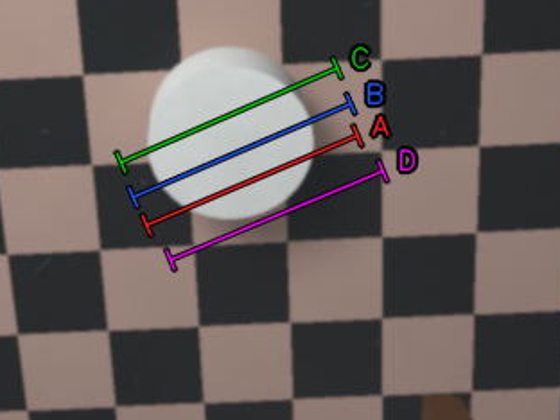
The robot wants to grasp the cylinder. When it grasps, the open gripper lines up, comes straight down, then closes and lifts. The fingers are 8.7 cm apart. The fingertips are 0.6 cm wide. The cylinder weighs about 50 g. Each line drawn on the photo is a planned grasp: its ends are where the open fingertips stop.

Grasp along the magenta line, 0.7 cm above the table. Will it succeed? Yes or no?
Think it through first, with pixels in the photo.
Open fingertips: (170, 259) and (382, 171)
Way in: clear.
Between the pads: nothing. They close 0.8 cm to the side of it.
Answer: No
